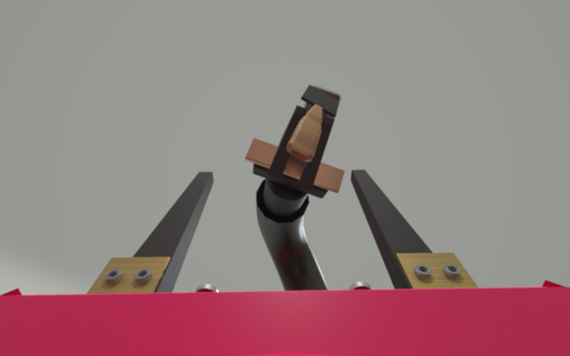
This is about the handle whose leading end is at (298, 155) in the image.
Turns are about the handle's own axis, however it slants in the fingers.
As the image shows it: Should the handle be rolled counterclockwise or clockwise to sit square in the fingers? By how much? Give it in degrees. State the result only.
counterclockwise, 9.1°

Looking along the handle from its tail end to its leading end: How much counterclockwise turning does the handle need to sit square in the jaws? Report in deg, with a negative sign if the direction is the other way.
-9.1

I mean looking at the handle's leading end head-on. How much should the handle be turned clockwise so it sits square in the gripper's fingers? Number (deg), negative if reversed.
-9.1
